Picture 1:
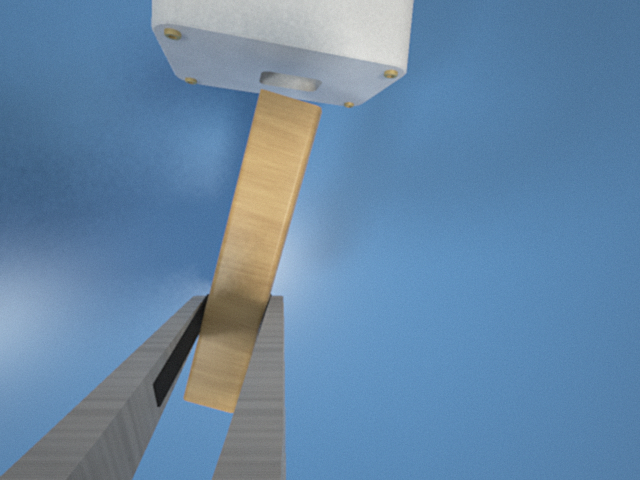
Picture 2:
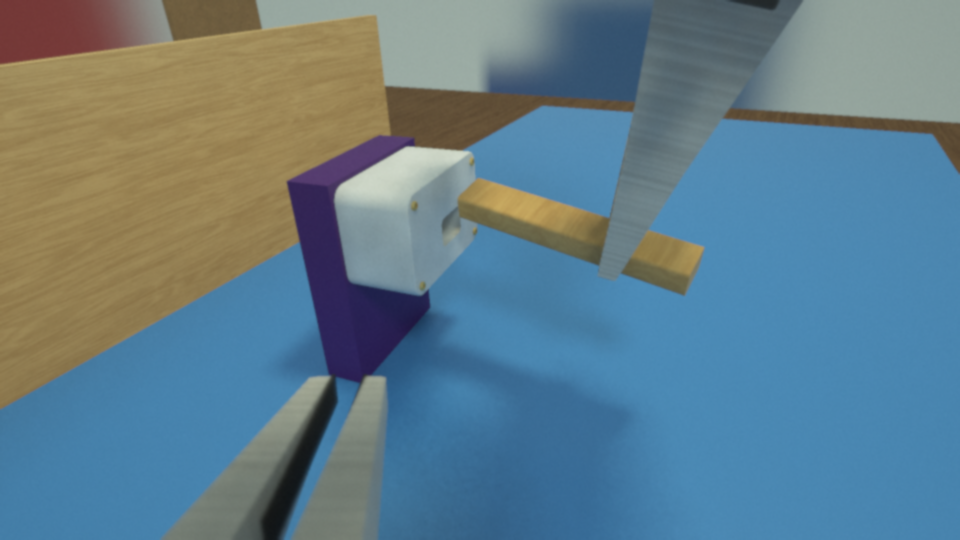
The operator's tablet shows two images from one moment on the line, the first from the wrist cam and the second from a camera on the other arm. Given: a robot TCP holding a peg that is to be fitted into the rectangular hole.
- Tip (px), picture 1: [292, 102]
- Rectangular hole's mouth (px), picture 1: [290, 82]
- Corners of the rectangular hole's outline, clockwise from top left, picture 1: [261, 70], [324, 80], [314, 92], [258, 83]
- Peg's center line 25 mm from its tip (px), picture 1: [272, 177]
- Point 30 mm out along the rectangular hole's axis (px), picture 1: [284, 165]
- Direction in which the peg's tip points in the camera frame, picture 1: [0.28, -0.95, -0.16]
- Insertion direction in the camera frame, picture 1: [0.08, -0.99, -0.10]
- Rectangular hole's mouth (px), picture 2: [451, 225]
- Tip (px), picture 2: [469, 197]
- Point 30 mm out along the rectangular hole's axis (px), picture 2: [507, 233]
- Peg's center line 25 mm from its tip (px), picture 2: [514, 212]
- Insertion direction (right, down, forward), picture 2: [-0.93, -0.15, 0.35]
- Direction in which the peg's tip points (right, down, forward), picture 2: [-0.84, -0.33, 0.43]
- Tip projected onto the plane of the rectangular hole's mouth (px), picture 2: [448, 195]
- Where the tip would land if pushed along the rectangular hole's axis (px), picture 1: [295, 65]
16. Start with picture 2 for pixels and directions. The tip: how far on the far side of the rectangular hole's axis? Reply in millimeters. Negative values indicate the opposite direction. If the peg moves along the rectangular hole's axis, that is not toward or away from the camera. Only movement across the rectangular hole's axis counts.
-8.3
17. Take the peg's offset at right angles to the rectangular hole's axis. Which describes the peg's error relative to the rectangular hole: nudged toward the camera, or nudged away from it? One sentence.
It's nudged toward the camera.
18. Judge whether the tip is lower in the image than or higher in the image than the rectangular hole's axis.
Higher
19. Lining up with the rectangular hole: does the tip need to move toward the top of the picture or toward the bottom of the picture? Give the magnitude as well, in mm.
15.0 mm down
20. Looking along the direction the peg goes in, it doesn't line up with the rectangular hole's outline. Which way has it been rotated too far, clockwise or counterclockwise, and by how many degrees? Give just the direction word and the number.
counterclockwise 14
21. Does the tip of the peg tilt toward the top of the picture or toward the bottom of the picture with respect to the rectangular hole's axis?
Up
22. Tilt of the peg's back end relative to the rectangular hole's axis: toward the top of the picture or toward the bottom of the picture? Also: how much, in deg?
10° down
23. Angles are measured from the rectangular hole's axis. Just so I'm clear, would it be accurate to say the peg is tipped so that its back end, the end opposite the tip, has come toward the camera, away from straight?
Yes
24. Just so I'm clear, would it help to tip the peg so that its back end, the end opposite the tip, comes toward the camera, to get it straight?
No
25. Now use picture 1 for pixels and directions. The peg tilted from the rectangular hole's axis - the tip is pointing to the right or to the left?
Right
